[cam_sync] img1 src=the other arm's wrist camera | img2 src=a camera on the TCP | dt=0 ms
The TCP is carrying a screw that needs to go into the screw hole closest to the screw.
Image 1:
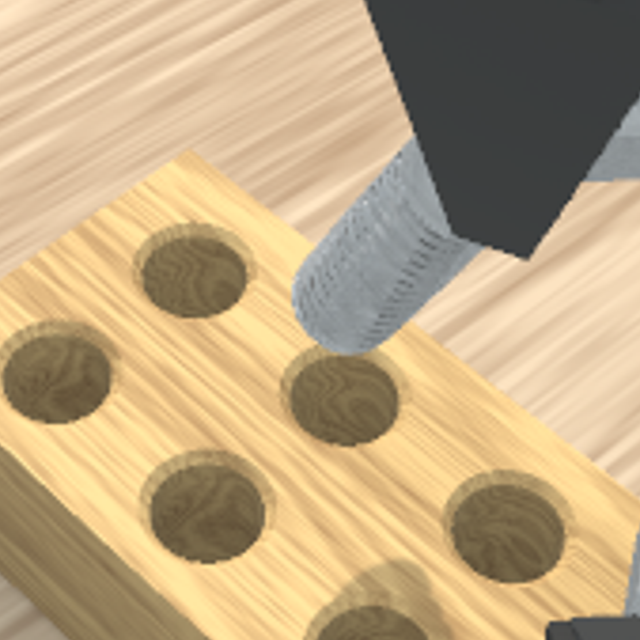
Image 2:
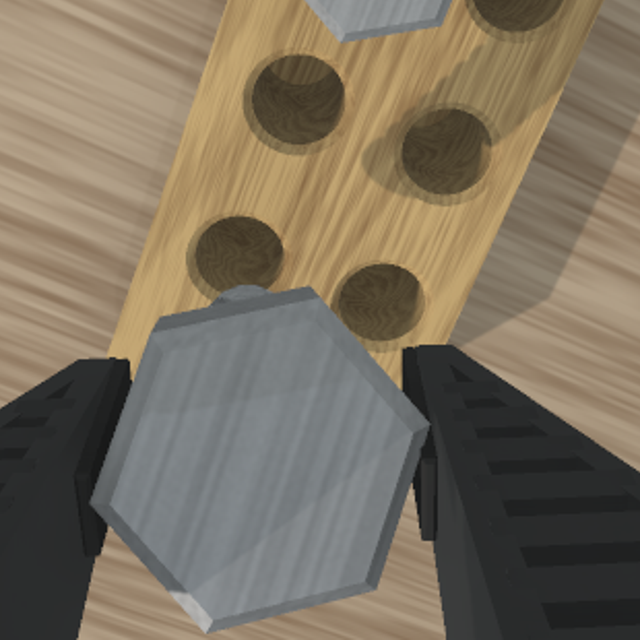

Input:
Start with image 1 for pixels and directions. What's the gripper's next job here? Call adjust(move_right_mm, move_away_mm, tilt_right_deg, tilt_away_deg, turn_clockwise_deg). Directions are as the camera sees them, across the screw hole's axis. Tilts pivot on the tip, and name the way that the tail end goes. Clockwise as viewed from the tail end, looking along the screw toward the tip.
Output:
adjust(2.6, 3.1, -19, 11, 0)
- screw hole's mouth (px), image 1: (345, 393)
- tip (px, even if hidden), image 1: (342, 303)
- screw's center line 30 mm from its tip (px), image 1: (413, 230)
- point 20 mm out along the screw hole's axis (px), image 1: (354, 329)
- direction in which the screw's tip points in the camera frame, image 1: [-0.35, 0.41, 0.84]
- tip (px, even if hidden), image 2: (247, 333)
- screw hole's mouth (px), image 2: (239, 260)
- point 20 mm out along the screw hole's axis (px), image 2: (232, 301)
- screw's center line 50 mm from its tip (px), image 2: (253, 382)
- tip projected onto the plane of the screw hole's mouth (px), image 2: (256, 266)
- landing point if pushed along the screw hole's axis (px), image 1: (329, 405)
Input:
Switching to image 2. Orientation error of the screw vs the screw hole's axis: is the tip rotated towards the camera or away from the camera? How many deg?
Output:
away, 22°
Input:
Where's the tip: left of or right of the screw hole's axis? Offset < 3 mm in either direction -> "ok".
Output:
right
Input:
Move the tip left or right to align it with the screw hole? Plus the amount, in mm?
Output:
left, 4.0 mm
